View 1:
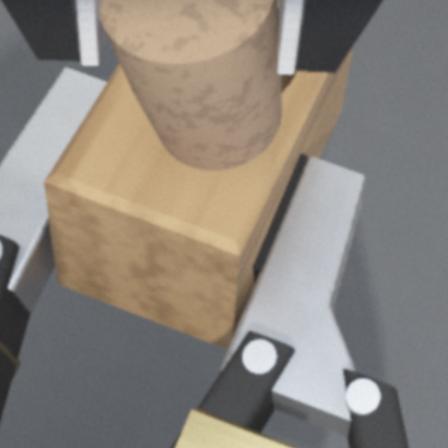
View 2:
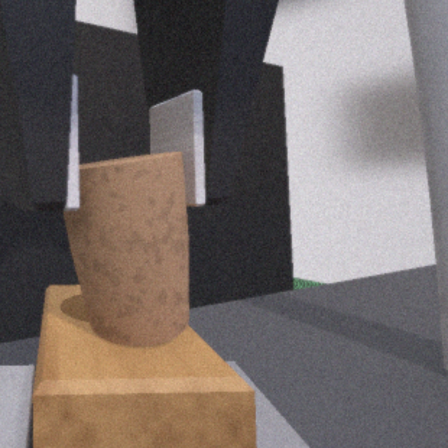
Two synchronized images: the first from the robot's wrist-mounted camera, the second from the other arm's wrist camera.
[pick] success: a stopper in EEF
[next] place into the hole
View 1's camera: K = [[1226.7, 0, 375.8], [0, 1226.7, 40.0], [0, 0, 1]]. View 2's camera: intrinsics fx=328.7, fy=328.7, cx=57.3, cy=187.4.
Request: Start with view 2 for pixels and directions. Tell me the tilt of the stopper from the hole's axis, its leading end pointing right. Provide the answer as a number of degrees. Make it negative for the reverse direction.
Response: 6
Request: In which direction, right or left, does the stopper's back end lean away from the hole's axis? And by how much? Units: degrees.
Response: 6° left
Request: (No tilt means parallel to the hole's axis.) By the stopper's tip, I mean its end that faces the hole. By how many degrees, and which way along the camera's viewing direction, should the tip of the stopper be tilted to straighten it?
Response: 8° toward the camera
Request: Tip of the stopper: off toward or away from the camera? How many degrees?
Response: Away, 8°
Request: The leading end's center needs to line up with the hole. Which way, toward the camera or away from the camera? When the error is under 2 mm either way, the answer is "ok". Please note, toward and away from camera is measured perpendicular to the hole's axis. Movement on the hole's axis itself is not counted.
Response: Away
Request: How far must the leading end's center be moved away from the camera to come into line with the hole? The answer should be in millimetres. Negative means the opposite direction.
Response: 11.5
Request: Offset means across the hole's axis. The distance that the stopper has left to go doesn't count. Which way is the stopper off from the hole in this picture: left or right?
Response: right
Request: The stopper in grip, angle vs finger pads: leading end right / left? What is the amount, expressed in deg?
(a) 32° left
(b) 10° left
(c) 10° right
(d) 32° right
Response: c
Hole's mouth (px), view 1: (229, 53)
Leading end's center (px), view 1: (219, 115)
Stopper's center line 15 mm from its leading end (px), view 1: (203, 55)
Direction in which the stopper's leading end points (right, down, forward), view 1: [0.03, 0.58, 0.81]
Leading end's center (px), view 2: (137, 317)
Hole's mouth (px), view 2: (107, 306)
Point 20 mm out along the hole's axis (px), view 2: (105, 215)
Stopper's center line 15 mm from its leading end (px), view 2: (126, 238)
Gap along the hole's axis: 1.9 mm
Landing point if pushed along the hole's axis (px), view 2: (137, 328)
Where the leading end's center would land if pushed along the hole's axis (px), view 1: (218, 123)
